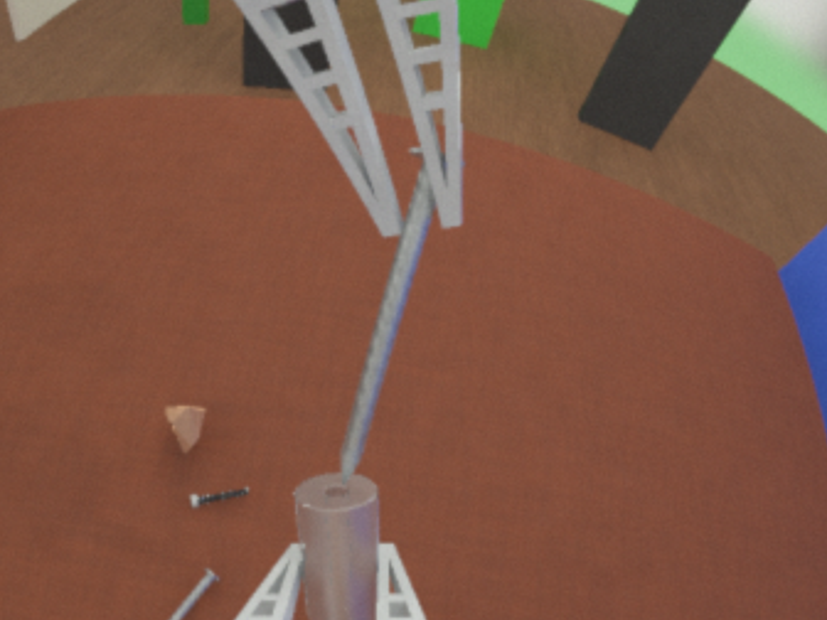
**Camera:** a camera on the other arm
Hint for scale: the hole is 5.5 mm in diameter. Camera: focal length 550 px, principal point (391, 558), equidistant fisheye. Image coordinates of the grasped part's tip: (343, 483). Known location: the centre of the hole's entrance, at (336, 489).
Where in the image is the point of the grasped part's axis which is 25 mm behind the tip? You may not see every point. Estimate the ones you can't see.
(369, 386)
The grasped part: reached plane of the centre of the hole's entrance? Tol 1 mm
Yes
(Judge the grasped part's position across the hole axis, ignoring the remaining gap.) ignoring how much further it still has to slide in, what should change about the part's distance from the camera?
make it closer
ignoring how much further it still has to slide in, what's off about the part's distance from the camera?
it's too far
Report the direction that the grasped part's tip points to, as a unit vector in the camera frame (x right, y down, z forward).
[-0.27, 0.80, 0.54]
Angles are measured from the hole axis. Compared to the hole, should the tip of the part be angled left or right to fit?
Right.
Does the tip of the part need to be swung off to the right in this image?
Yes.
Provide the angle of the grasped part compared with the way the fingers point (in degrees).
37 deg
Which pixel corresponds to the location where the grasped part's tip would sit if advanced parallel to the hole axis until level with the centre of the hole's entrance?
(343, 485)
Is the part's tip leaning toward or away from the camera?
It's leaning away from the camera.
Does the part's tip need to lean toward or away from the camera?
It needs to lean toward the camera.
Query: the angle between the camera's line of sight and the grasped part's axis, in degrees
63 deg
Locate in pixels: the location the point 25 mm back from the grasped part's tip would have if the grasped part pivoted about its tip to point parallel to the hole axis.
(339, 383)
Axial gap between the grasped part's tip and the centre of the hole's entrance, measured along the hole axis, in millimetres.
0.5 mm
